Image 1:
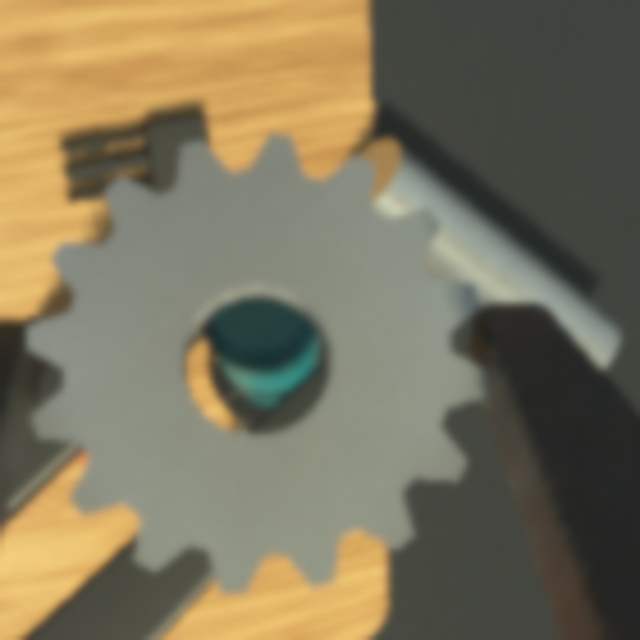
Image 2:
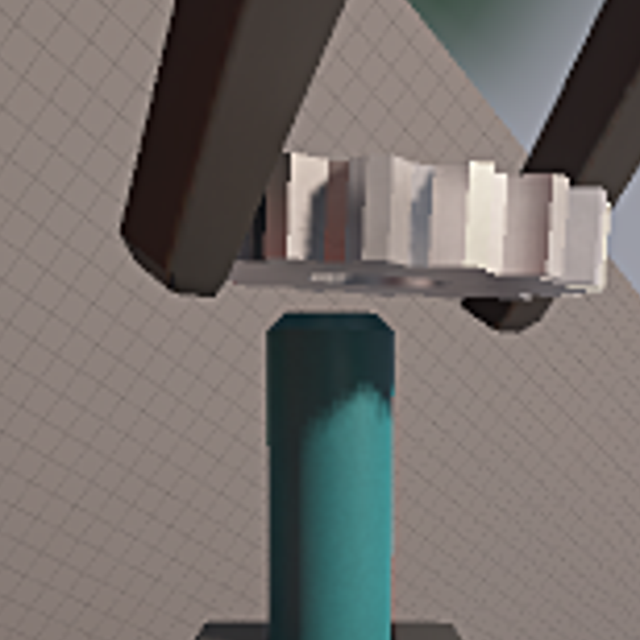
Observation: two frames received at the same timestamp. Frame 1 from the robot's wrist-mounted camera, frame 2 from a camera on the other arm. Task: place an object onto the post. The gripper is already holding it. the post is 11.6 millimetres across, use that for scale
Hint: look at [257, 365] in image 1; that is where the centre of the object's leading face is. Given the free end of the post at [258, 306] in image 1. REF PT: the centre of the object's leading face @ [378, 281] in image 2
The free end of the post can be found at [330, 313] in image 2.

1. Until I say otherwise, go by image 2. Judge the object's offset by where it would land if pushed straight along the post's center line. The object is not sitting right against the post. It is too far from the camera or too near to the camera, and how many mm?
Too near to the camera, by 4 mm.
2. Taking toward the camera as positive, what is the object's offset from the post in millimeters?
4 mm
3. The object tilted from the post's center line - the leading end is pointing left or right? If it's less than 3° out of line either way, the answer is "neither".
neither
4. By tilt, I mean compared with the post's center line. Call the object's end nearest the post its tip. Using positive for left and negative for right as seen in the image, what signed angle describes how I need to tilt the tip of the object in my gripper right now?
-2.3°
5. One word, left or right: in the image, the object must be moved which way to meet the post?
left
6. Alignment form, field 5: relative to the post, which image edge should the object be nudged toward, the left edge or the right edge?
Left edge
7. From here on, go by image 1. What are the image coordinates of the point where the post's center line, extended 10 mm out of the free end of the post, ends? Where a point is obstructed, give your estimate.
[254, 292]
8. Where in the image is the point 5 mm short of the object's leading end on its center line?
[257, 362]
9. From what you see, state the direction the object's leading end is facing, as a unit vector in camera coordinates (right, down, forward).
[0.01, 0.11, 0.99]
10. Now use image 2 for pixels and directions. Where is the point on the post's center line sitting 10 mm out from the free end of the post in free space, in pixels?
[331, 198]
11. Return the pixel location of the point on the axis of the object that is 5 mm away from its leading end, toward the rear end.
[381, 222]
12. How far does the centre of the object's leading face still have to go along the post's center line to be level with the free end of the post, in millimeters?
3 mm
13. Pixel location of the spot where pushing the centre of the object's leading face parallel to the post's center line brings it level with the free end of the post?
[378, 312]
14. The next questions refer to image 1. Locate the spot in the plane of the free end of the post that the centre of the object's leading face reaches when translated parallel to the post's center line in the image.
[258, 367]
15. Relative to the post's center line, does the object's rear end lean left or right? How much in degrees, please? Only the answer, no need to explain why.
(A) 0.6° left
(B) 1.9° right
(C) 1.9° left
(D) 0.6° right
B
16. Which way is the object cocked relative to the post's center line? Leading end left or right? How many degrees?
left, 1.9°
